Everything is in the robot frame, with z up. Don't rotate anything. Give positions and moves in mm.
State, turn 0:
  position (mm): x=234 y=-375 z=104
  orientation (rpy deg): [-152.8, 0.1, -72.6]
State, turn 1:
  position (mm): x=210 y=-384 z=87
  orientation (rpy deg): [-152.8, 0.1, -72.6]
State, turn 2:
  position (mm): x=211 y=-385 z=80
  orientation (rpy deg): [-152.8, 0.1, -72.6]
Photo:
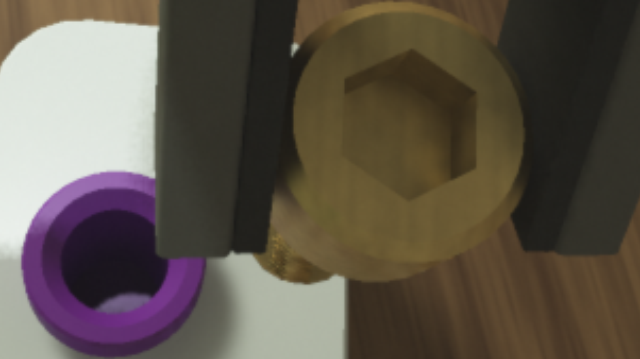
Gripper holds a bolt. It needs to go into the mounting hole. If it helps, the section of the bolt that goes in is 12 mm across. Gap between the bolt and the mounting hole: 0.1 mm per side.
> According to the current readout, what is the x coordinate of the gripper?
211
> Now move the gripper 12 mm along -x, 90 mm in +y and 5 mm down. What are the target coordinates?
x=199 y=-295 z=75
